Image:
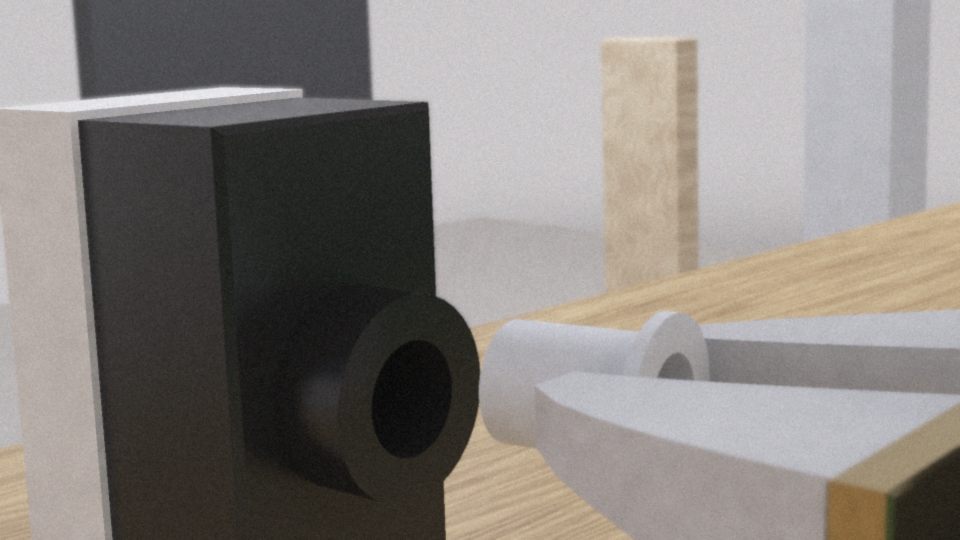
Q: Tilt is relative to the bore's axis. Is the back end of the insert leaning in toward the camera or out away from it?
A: away
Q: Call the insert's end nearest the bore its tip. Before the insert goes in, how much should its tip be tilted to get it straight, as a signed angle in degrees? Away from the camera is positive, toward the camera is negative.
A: +6.4°
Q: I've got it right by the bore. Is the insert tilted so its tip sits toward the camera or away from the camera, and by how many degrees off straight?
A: Tip toward the camera, 6.4°
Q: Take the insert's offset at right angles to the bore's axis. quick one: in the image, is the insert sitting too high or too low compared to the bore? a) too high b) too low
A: a
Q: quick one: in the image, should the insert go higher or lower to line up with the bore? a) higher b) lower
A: b
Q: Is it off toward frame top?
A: Yes
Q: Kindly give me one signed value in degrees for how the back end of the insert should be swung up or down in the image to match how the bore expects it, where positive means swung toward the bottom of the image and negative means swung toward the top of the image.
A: +2.6°
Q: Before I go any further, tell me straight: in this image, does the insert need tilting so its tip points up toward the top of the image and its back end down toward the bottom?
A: Yes
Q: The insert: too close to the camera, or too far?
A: Too close
